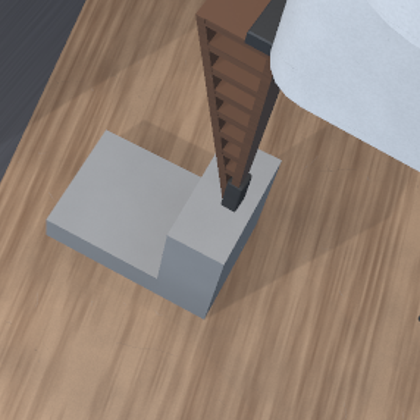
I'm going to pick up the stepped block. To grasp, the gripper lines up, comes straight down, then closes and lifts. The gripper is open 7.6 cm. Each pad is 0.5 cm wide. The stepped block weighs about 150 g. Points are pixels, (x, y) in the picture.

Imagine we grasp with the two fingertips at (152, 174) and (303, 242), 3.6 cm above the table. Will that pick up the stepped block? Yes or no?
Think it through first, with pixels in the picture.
Way in: clear.
The fingers overlap it by 2.8 cm from their tips.
Width at the pads: 2.7 cm
Once gripped, the pads press on it head-on.
Weight: about 150 g
Center of mass: (182, 221), 2.0 cm horizontally from the middle of where it's gripped
The pads can hold that.
Answer: Yes
